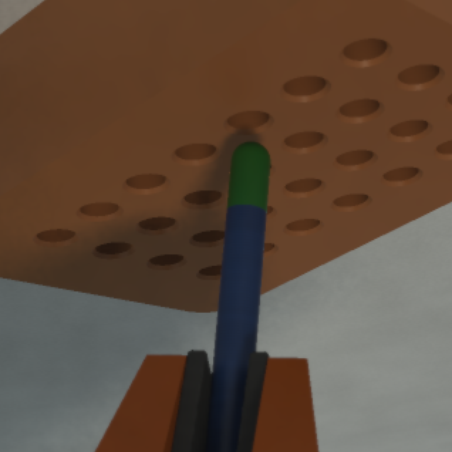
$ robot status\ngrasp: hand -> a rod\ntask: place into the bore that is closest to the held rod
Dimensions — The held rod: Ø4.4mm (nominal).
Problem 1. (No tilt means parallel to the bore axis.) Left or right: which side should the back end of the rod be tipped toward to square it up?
Right

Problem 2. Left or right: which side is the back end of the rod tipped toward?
Left
